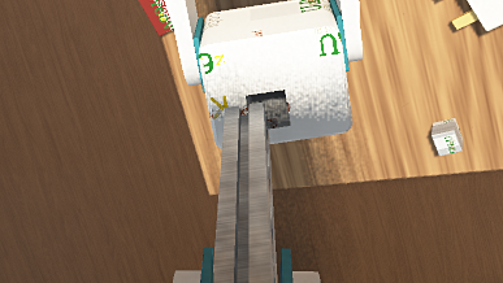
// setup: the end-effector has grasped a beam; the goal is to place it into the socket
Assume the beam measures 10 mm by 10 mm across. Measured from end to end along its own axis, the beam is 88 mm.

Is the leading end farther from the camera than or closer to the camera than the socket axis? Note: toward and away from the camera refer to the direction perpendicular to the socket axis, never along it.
Farther
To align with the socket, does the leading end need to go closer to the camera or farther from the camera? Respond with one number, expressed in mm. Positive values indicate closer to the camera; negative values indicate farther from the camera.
2.3
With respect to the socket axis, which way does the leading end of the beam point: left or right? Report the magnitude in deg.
0°
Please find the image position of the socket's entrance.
(268, 110)
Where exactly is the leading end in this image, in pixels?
(247, 122)
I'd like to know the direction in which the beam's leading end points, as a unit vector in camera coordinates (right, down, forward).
[0.00, -0.27, 0.96]
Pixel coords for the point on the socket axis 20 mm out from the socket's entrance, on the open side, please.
(270, 147)
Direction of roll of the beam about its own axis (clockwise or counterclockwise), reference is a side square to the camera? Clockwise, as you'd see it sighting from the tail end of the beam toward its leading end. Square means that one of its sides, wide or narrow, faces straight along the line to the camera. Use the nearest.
Counterclockwise
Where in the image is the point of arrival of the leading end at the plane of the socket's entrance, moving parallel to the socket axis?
(247, 119)
